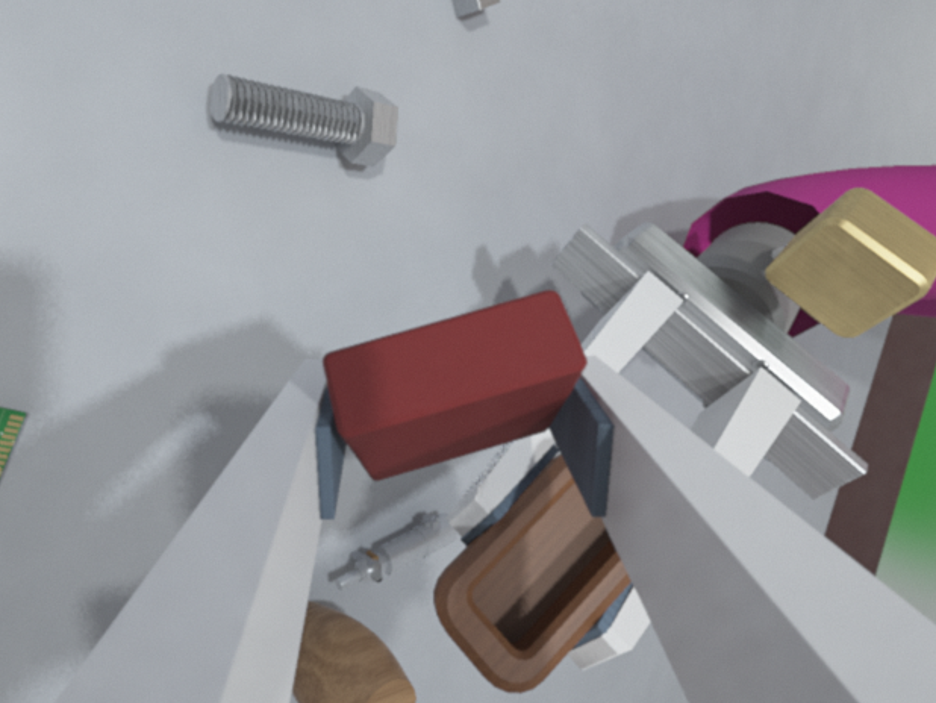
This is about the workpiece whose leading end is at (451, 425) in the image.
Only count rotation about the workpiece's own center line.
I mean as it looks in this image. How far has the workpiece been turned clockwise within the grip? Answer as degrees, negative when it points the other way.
-14.8
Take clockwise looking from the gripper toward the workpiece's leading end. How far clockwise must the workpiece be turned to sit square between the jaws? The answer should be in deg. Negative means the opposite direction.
+14.8
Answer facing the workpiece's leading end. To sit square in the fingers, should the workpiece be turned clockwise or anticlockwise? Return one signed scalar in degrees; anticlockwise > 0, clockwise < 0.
+14.8
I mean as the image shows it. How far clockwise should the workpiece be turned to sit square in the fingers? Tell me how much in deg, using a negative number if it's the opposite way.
+14.8
